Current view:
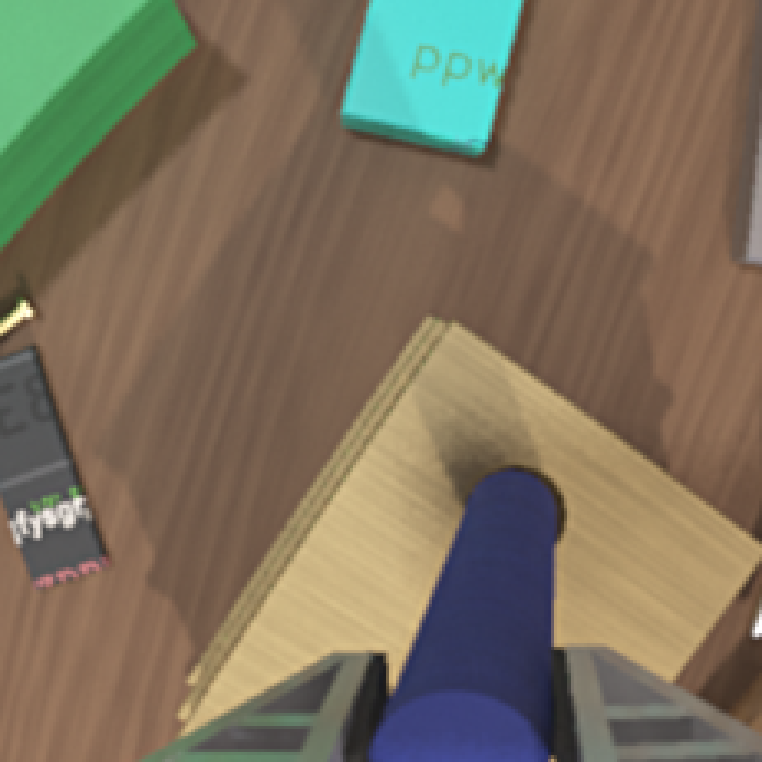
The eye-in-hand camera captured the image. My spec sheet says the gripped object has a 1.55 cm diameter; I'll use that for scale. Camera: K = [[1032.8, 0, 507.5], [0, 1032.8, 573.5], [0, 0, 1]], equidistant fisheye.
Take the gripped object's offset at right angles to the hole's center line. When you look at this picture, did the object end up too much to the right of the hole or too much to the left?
left
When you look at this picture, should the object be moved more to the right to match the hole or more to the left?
right
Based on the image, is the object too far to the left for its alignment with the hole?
Yes
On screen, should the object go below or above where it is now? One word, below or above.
below
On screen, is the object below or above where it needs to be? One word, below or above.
above
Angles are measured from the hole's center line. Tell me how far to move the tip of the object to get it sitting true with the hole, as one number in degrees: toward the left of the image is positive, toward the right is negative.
12°
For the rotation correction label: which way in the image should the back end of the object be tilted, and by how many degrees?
Right, 12°
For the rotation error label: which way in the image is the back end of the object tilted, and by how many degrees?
Left, 12°
